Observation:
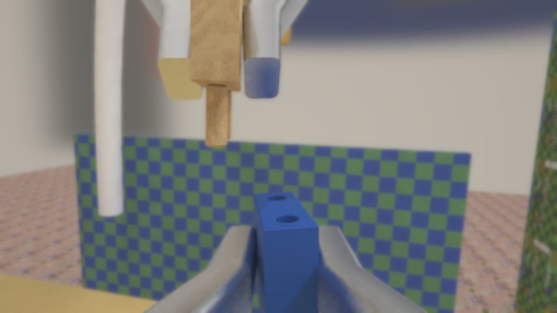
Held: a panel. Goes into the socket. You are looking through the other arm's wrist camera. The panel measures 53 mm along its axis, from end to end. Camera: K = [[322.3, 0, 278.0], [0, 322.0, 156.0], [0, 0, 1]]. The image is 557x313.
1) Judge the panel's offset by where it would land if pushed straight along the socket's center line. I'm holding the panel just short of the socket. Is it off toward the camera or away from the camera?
It's off toward the camera.
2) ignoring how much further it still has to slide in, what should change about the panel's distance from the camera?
make it farther
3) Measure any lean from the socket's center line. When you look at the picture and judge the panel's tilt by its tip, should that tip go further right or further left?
The tip should go further right.
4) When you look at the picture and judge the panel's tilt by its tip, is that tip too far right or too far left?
The tip is too far left.
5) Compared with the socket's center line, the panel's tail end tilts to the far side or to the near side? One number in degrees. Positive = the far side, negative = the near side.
0
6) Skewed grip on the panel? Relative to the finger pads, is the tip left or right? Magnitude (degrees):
3 degrees left
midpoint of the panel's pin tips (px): [219, 142]
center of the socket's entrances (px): [280, 206]
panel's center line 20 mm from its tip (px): [220, 71]
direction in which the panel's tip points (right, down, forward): [-0.04, 0.99, 0.14]
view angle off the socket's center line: 73 degrees
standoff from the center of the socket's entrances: 21 mm
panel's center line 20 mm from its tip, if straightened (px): [216, 71]
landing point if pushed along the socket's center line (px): [222, 211]
